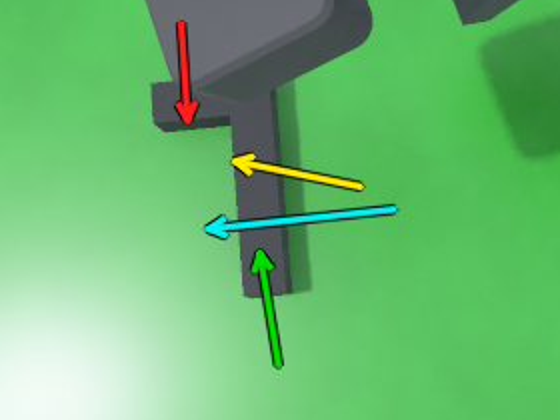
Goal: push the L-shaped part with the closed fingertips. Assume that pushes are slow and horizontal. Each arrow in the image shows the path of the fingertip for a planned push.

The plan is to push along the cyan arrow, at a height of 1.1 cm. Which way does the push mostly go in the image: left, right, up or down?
left

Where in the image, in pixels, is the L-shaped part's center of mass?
[243, 164]

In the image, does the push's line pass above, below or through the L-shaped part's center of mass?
Below it

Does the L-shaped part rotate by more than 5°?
Yes.
